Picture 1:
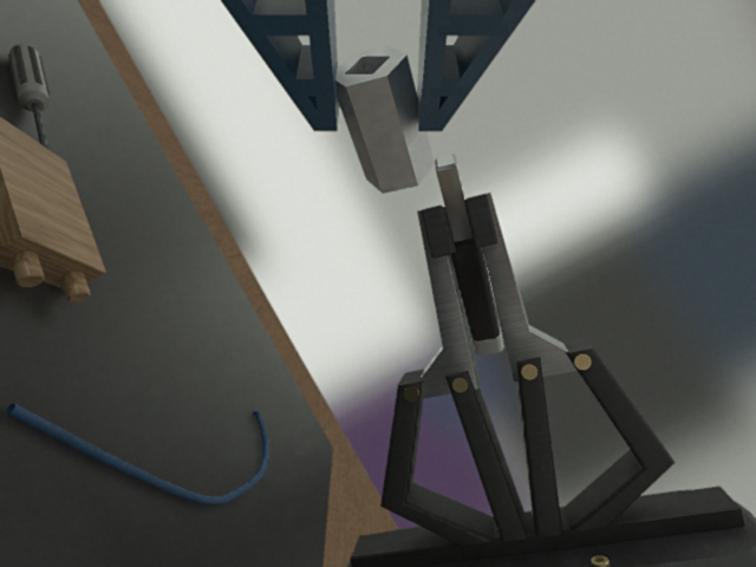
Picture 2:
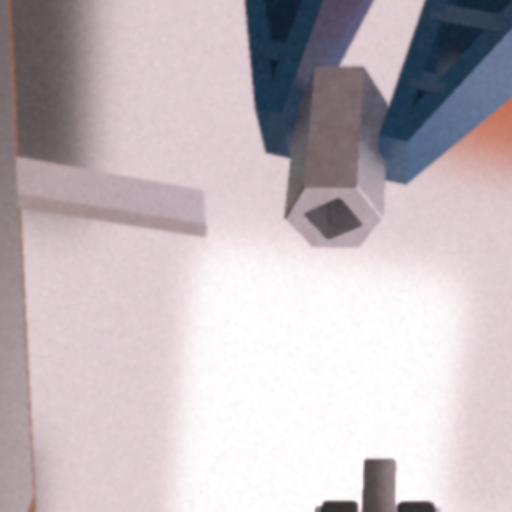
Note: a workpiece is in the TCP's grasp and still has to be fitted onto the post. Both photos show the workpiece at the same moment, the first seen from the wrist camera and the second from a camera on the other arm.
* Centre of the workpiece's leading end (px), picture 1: (400, 172)
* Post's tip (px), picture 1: (445, 160)
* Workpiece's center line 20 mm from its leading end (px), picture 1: (374, 87)
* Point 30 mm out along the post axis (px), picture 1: (422, 62)
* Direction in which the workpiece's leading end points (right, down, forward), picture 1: [0.28, 0.68, 0.68]
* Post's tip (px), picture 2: (380, 461)
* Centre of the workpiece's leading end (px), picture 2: (333, 219)
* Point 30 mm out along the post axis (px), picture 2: (384, 327)
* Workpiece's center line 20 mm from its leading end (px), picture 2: (340, 123)
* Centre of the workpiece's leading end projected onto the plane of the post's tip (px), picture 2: (323, 357)
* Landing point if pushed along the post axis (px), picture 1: (424, 253)
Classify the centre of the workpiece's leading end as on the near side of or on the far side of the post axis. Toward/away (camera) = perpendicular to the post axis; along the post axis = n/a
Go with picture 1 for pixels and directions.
Near side
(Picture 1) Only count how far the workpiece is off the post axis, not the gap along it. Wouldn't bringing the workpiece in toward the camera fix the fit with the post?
No
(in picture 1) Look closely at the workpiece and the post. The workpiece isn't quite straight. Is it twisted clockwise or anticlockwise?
clockwise
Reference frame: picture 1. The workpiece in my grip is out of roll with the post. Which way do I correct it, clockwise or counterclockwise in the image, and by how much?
Counterclockwise, by 30.2°.
